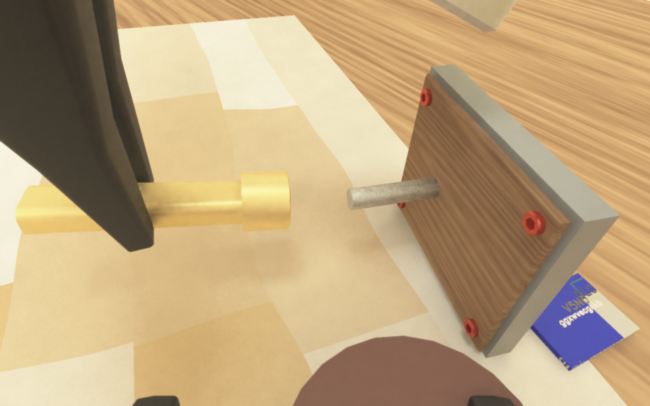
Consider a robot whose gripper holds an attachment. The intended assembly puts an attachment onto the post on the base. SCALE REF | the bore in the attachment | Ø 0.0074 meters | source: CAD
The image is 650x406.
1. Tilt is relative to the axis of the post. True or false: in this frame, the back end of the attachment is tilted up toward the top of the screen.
True
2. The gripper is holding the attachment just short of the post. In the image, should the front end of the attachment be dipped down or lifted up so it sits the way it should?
up
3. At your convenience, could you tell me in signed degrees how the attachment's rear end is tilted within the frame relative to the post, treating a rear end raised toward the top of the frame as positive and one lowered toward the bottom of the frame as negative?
+5.7°
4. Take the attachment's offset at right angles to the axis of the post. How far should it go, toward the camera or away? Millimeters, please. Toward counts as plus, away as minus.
-2 mm
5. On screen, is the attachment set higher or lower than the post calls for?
higher
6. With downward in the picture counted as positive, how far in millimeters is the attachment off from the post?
-2 mm
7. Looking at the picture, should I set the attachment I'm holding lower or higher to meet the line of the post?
lower
